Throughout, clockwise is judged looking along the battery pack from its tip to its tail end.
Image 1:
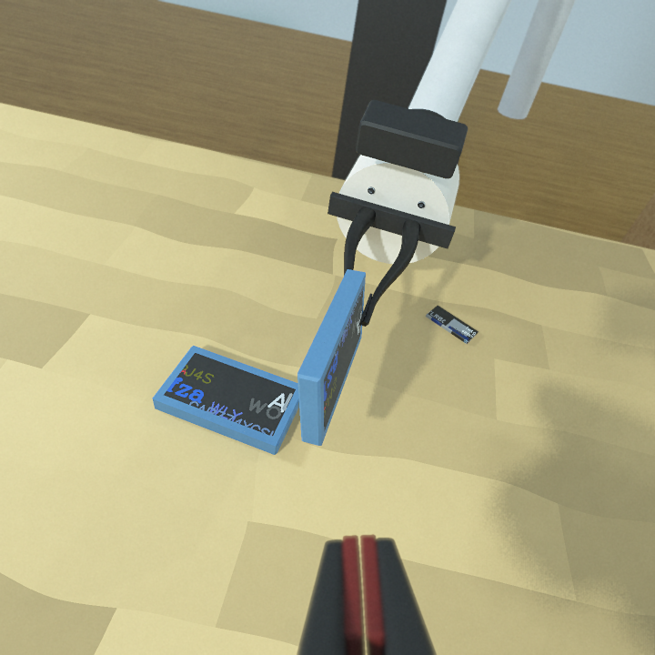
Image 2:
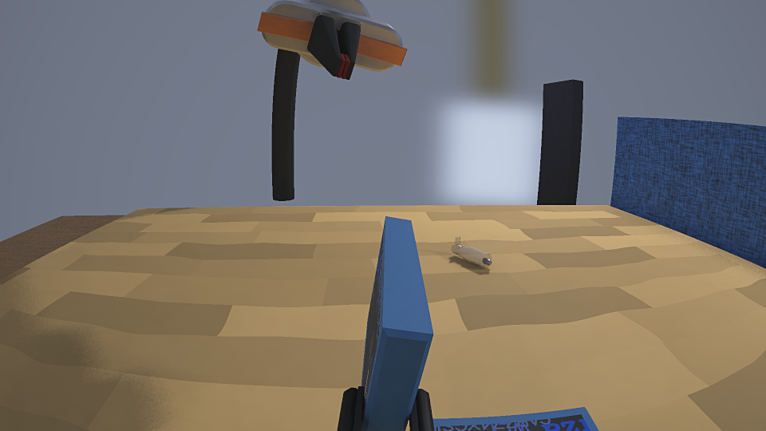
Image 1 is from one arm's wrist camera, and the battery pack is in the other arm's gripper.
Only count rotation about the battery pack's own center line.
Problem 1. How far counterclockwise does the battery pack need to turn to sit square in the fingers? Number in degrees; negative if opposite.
-9
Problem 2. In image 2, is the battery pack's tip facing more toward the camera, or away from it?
away
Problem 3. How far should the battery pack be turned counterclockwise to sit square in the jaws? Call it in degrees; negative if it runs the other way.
-9
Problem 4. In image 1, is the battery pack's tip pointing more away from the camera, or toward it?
toward
